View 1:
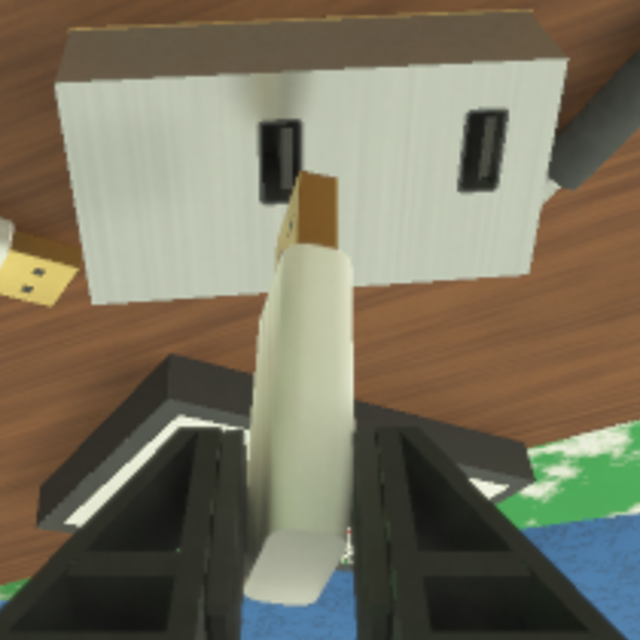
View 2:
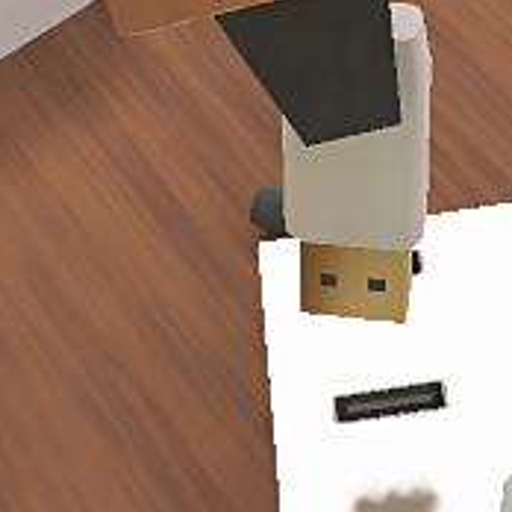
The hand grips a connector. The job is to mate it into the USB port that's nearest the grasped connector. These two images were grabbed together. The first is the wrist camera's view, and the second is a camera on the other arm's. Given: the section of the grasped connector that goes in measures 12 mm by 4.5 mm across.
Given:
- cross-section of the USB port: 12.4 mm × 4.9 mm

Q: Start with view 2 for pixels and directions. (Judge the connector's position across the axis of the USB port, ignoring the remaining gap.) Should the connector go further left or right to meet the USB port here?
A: right
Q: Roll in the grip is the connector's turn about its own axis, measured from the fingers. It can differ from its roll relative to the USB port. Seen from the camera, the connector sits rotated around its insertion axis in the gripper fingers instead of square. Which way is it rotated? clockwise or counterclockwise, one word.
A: clockwise
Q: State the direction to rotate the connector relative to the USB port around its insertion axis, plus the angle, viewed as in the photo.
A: counterclockwise, 13°
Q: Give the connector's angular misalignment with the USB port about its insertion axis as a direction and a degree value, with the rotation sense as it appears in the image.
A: clockwise 13 deg
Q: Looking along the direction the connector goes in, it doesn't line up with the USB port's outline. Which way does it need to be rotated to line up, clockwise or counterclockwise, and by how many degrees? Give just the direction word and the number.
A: counterclockwise 13
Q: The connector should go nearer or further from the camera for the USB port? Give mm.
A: Nearer, 2.0 mm.
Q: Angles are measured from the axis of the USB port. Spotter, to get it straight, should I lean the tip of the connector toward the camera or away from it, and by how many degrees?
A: Toward the camera, 8°
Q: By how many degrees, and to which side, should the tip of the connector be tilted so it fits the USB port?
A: 7° to the right
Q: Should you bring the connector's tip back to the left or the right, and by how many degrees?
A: The right, 7°
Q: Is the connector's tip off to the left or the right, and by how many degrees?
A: The left, 7°
